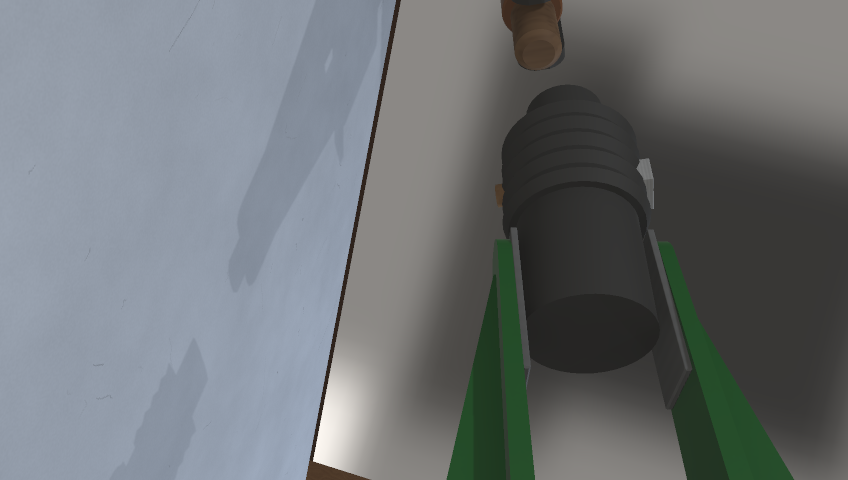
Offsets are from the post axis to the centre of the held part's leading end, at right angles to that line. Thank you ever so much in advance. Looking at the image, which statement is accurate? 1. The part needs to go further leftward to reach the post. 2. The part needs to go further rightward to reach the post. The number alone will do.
1
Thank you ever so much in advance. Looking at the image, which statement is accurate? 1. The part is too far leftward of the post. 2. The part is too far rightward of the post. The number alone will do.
2
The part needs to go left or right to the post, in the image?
Left
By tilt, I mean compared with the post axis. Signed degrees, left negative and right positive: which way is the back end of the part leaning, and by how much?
-2°
